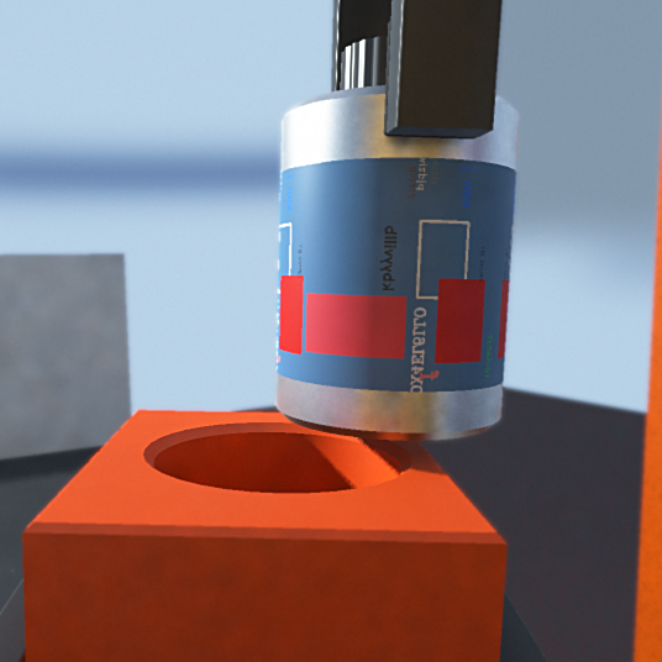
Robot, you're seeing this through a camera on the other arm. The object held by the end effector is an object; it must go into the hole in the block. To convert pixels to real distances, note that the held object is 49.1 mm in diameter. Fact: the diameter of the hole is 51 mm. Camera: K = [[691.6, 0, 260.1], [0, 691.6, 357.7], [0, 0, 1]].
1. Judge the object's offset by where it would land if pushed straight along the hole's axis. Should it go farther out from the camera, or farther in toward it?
Farther in toward the camera, 15 mm.

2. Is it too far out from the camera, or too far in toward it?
Too far out from the camera, 15 mm.

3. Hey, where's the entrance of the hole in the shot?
x=277, y=451

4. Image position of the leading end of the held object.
x=384, y=416

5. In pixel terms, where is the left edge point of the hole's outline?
x=157, y=445

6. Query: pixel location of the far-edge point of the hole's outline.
x=286, y=424

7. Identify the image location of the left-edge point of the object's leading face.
x=284, y=412

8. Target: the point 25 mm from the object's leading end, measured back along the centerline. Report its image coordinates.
x=389, y=304

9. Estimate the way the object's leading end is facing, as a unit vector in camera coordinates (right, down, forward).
[-0.02, 0.99, 0.12]

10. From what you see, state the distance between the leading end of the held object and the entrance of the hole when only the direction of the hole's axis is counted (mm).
5

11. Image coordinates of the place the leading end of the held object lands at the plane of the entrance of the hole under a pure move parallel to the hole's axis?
x=383, y=439

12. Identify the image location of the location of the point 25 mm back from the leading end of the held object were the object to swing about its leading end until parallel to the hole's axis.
x=389, y=304
